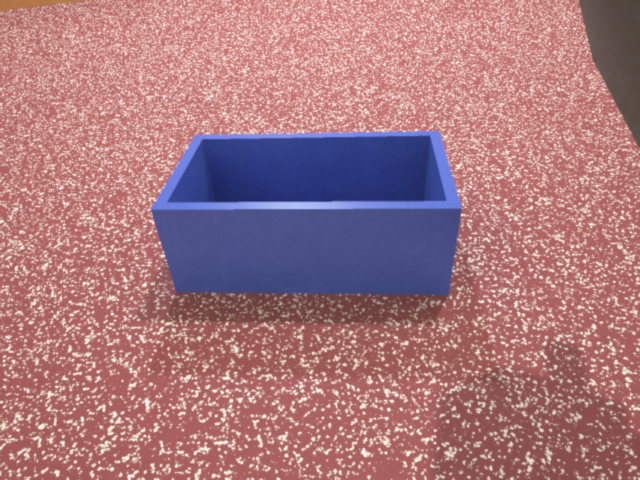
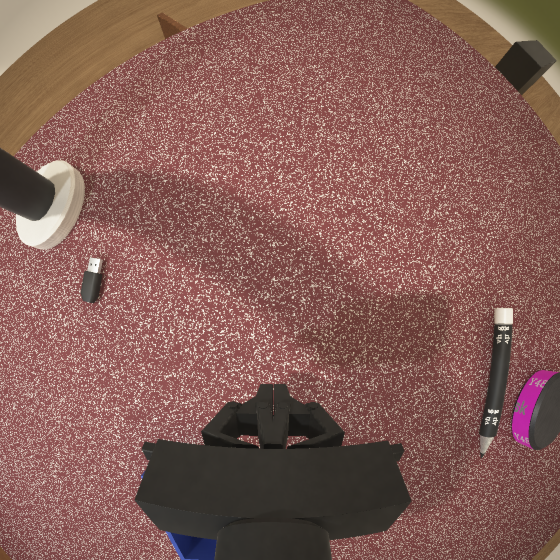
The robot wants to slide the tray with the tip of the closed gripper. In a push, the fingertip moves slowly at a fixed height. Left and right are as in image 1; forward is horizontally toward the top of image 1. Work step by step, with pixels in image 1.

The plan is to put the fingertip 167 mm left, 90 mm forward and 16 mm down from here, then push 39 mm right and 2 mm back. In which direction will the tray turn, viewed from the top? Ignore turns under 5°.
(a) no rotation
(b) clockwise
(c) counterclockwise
Center of mass: (312, 217)
Path: (127, 198) to (228, 198)
Looking along the push, its line passes 1 mm right of the center of mass.
That leaves almost no lever to turn it.
Answer: a
